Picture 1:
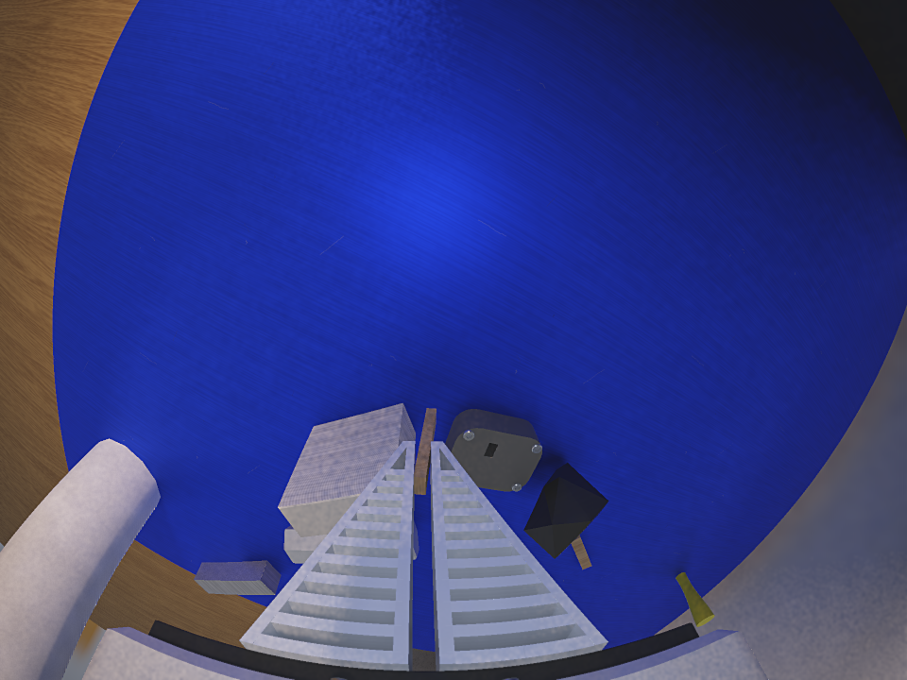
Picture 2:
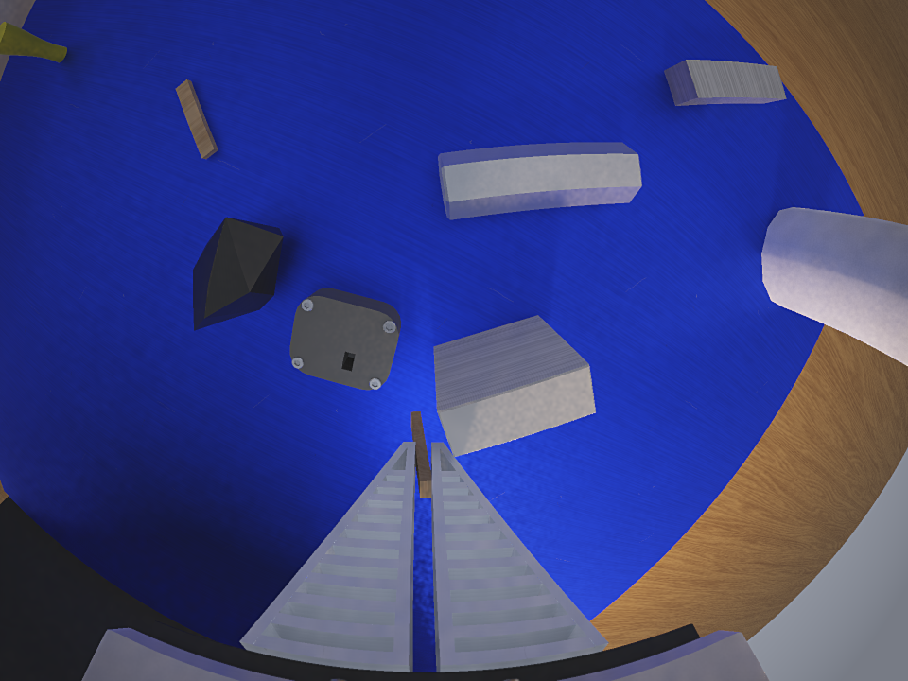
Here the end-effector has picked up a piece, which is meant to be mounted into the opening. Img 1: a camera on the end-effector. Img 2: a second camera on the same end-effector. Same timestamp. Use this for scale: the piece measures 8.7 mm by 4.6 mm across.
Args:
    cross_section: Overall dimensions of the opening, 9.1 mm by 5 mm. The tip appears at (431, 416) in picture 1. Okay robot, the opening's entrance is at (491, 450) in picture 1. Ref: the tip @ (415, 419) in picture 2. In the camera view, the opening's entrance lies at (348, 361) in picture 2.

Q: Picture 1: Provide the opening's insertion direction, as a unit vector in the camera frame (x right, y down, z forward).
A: [-0.06, -0.35, 0.93]
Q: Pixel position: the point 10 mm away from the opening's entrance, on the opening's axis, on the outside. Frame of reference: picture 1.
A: (493, 461)
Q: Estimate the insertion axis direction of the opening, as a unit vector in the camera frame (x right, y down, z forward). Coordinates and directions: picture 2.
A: [-0.07, -0.32, 0.94]
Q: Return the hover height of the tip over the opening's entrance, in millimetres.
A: 7 mm
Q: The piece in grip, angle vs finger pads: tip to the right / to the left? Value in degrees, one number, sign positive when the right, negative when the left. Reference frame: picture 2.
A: -6
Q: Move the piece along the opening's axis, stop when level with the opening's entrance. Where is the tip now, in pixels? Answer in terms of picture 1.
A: (431, 408)
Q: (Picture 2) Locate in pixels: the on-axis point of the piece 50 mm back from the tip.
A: (425, 488)
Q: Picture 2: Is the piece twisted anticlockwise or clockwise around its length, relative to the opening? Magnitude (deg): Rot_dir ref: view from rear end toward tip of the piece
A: Anticlockwise, 14°
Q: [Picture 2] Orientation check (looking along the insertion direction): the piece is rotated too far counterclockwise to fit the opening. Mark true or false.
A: True
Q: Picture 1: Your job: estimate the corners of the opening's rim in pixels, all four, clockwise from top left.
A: (489, 443), (498, 444), (492, 457), (483, 455)
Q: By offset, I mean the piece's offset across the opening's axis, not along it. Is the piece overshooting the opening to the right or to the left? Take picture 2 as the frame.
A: right
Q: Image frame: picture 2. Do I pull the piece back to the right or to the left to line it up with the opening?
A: left
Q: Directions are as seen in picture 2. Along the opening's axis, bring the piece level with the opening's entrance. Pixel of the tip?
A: (416, 412)
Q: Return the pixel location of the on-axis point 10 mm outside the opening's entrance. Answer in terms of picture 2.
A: (344, 369)
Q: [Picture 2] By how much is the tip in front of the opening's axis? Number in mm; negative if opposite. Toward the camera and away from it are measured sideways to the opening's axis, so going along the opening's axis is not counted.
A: -18
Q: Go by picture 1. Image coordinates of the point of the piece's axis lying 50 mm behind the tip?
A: (419, 484)
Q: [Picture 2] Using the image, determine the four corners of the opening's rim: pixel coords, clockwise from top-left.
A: (345, 351), (355, 354), (351, 371), (341, 368)
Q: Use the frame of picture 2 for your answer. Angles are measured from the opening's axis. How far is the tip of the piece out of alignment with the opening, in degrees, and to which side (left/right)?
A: 5 degrees, left
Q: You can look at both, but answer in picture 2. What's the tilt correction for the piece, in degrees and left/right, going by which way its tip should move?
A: 5° right
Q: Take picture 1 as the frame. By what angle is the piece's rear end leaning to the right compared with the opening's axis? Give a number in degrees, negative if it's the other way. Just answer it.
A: -5
